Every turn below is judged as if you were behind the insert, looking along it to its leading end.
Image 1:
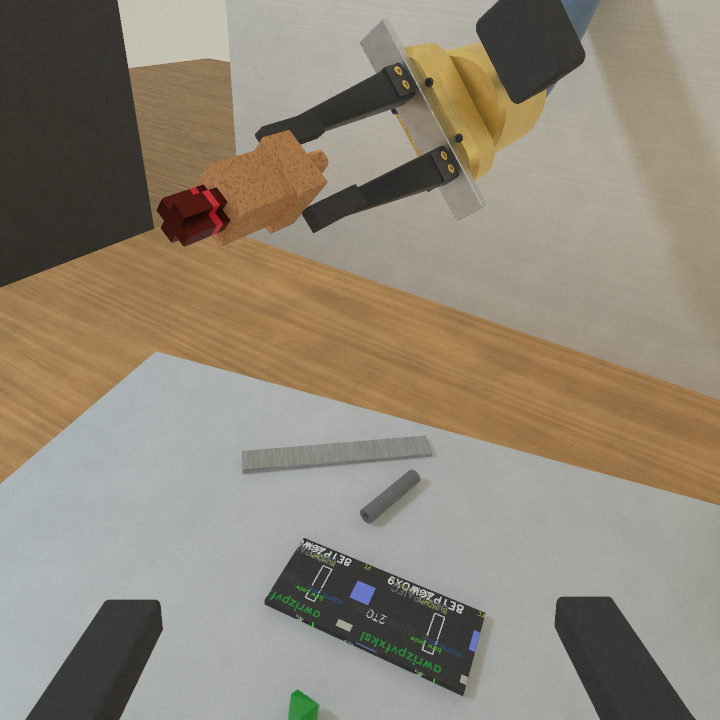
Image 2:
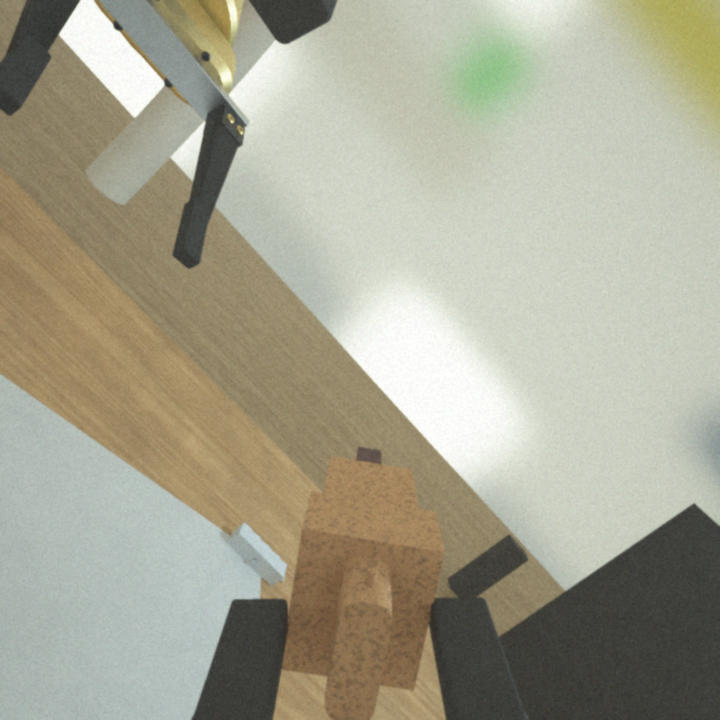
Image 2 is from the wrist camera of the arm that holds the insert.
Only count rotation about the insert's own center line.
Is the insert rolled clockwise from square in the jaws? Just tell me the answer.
yes
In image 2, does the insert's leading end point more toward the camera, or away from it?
away
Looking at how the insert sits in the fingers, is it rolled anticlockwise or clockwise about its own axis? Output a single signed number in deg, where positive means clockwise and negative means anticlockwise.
9.7
